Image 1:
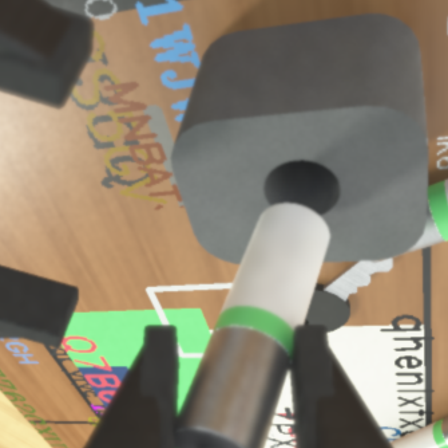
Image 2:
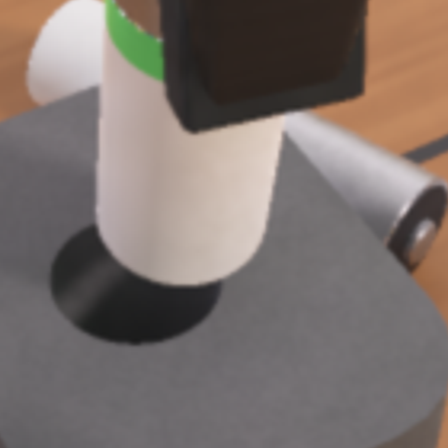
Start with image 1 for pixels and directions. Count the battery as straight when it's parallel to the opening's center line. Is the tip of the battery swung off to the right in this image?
Yes.
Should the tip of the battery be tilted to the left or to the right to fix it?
The tip should be tilted to the left.
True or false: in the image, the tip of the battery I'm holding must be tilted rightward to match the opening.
False
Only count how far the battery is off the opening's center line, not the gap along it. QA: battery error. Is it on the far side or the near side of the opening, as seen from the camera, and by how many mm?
Far side, 4 mm
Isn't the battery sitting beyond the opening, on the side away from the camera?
Yes
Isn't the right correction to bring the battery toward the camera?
Yes
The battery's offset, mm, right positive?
-1 mm
